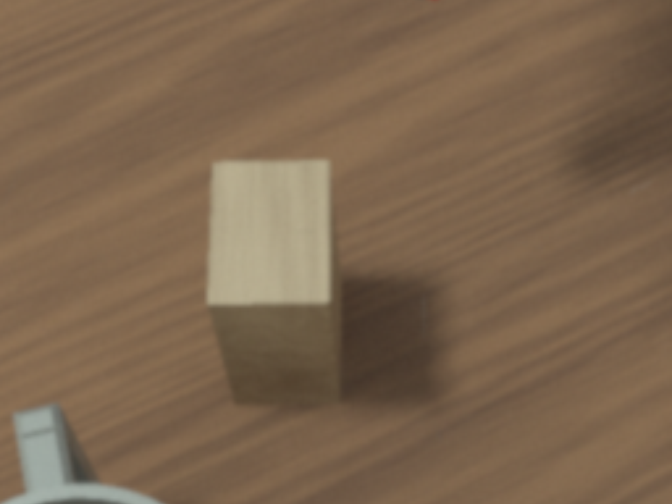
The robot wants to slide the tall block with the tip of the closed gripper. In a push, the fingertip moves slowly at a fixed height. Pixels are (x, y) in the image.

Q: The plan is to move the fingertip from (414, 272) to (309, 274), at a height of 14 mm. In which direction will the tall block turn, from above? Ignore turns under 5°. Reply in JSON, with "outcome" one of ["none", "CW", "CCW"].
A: {"outcome": "CCW"}
